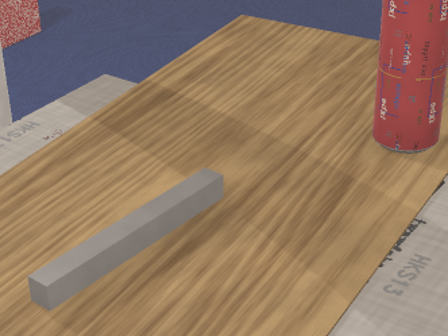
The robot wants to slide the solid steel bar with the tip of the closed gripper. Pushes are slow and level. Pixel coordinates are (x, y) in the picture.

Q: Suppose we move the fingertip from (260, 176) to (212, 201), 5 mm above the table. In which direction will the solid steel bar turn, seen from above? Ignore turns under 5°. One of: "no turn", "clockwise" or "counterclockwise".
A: no turn
